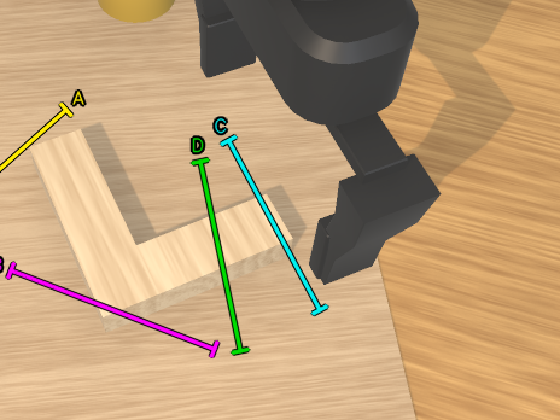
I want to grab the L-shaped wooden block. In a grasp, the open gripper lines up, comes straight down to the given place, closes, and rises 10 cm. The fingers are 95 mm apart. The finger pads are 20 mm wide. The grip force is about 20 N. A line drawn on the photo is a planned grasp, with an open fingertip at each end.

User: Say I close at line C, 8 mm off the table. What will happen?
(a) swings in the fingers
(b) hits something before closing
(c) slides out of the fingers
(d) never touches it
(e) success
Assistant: e
